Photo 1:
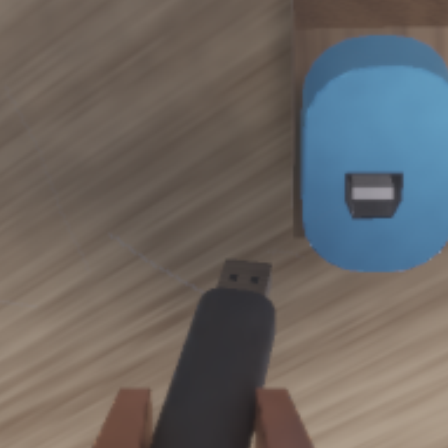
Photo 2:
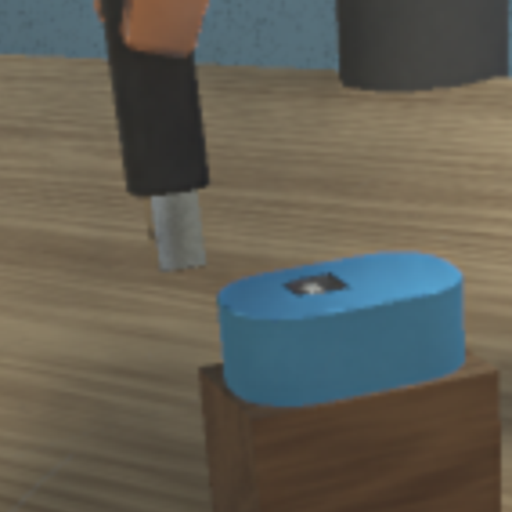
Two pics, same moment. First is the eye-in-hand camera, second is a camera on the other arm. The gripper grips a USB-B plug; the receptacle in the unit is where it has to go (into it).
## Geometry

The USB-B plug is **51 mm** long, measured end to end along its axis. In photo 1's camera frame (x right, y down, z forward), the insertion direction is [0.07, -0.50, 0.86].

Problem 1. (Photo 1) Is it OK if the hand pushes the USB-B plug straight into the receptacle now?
Not yet. Swing the USB-B plug's tail end 7 deg to the right, pivoting on its tip. Roll it 2 deg anticlockwise, as seen from its tail end. Move the USB-B plug 21 mm to the right and 15 mm nearer to the camera. Then slide it straight in.
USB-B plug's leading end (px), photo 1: (248, 278)
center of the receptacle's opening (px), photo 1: (373, 195)
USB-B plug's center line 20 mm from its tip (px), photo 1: (228, 349)
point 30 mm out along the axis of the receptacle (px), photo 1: (391, 303)
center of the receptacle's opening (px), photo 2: (315, 285)
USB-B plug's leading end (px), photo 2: (179, 266)
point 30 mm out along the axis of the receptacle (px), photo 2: (300, 82)
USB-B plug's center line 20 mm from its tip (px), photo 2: (161, 138)
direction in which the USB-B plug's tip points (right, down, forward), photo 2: [0.12, 0.92, 0.37]
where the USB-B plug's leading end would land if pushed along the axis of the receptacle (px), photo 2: (179, 270)
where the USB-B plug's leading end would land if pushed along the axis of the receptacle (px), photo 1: (248, 275)
